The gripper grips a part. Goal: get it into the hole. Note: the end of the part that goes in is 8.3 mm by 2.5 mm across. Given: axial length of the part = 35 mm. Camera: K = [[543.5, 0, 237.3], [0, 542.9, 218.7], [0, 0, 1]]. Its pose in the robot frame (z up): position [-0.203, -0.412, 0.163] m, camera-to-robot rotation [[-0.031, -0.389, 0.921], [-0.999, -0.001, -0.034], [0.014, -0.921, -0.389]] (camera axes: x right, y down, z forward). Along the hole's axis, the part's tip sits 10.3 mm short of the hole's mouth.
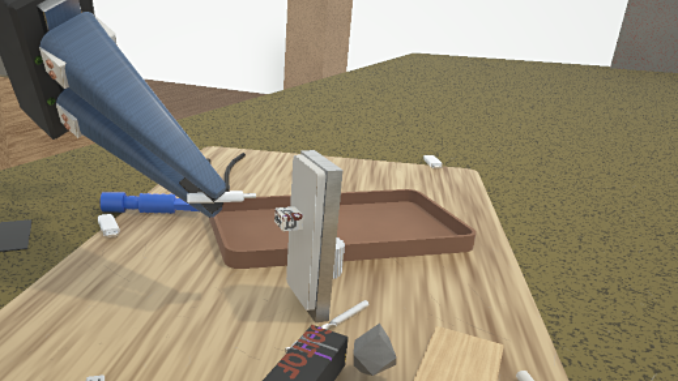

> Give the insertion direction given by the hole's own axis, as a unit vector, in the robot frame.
[0.23, -0.97, 0.00]
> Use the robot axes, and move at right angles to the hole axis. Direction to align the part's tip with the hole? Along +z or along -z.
-z
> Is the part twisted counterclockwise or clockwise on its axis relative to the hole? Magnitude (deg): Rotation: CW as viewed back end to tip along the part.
Unclear from this view: probably between 8.0 deg counterclockwise and 47.0 deg counterclockwise. I'd look again from closer, or from another side.
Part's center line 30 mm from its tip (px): (198, 197)
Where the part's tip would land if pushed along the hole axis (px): (273, 194)
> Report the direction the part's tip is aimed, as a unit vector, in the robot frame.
[0.12, -0.99, 0.00]
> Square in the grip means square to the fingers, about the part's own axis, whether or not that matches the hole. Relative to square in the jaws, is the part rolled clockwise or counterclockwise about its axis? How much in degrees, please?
Can't tell exactly from this view: somewhere between 42.0 deg clockwise and 3.0 deg clockwise. A closer look or another angle would help.
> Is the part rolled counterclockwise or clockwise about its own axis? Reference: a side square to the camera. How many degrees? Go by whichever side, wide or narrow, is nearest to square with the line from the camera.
Unclear from this view: somewhere between 25.0 deg clockwise and 14.0 deg counterclockwise. I'd look again from closer, or from another side.
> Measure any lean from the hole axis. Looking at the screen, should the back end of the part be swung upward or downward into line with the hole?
downward
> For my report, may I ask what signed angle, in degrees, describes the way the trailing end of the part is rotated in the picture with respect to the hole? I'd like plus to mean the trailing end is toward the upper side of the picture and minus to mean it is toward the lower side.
+2.5°
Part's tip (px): (255, 195)
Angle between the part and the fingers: 50.3 deg
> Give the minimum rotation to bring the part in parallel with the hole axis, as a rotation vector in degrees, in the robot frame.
[0, 0, 6]
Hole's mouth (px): (278, 219)
